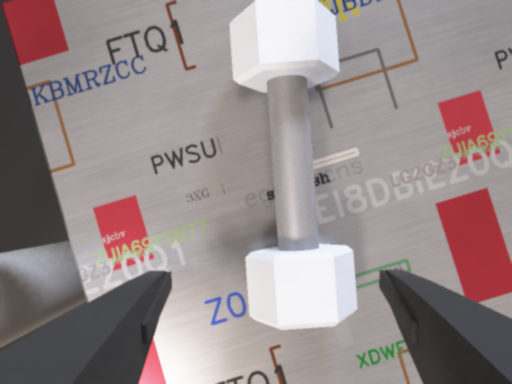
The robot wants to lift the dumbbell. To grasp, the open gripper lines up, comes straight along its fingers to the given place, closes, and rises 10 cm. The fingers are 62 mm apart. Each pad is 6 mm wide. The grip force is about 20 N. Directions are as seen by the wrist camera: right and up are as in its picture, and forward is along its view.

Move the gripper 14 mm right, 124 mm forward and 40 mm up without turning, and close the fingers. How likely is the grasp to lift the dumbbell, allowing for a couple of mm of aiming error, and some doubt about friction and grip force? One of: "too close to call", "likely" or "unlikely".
unlikely
